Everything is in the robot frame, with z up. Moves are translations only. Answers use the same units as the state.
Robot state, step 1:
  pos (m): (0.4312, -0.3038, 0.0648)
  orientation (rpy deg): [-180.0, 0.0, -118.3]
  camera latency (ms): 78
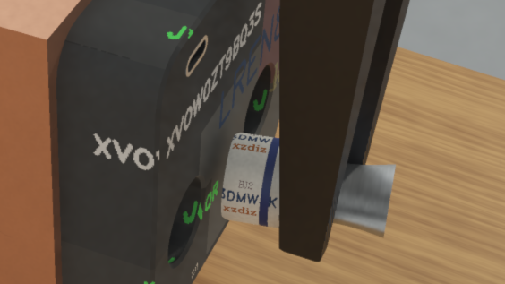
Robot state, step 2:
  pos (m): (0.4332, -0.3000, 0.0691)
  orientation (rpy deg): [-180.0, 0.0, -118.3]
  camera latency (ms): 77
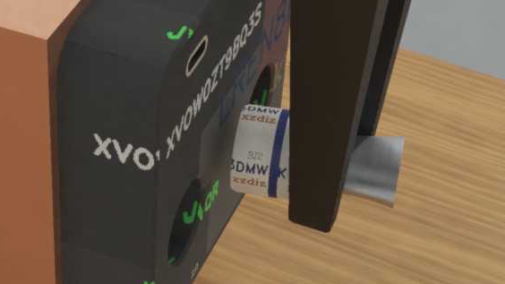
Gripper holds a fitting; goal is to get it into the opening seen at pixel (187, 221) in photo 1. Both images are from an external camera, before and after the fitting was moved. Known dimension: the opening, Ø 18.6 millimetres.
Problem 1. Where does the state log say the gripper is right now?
(0.4332, -0.3000, 0.0691)

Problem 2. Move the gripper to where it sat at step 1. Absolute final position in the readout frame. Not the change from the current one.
(0.4312, -0.3038, 0.0648)
